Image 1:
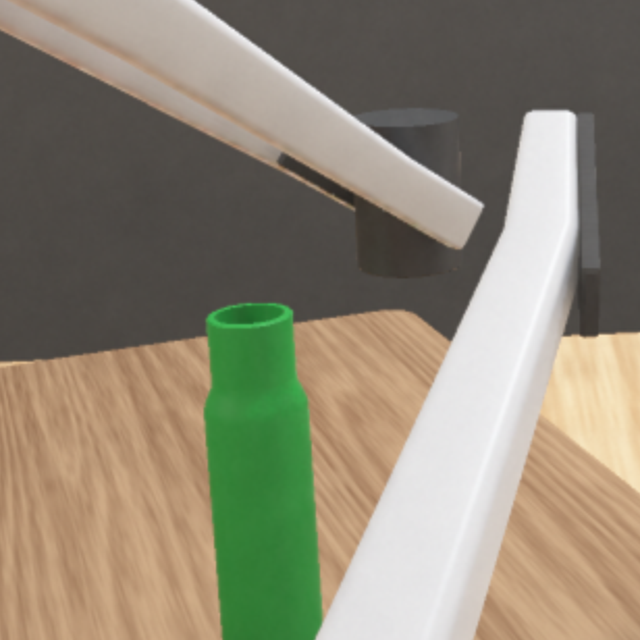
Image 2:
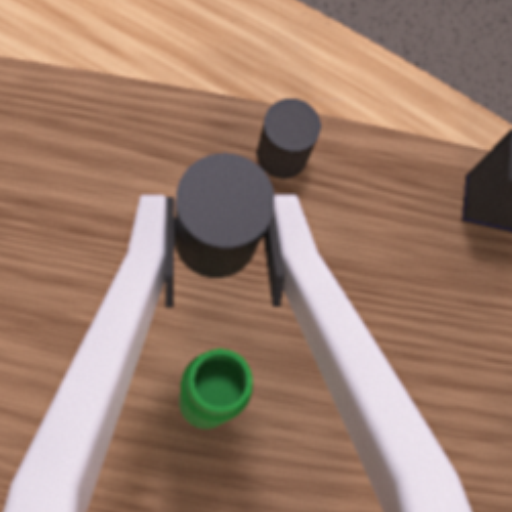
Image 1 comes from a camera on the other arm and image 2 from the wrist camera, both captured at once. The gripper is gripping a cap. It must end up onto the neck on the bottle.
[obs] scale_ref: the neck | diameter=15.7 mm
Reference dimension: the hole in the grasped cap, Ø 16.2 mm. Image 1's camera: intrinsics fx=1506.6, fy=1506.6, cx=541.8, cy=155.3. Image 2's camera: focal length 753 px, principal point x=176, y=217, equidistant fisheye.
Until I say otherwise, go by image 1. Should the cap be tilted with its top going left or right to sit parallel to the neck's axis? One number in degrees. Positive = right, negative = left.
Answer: -1
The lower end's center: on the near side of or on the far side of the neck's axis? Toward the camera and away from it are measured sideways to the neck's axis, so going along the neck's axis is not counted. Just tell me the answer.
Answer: Far side
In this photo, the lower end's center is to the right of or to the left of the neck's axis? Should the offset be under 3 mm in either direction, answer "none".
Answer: Right
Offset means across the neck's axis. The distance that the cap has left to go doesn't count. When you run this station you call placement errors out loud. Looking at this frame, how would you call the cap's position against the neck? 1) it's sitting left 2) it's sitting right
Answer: 2
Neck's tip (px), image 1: x=249, y=314
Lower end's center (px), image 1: x=410, y=263
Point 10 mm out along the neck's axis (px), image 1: x=245, y=261
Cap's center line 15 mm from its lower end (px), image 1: x=407, y=189
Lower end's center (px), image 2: x=215, y=237
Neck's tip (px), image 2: x=220, y=380
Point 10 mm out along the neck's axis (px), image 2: x=223, y=376
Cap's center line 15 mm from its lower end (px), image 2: x=220, y=219
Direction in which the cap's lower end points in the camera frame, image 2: [-0.02, 0.30, 0.95]
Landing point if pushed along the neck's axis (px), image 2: x=215, y=241
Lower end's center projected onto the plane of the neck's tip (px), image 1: x=411, y=279
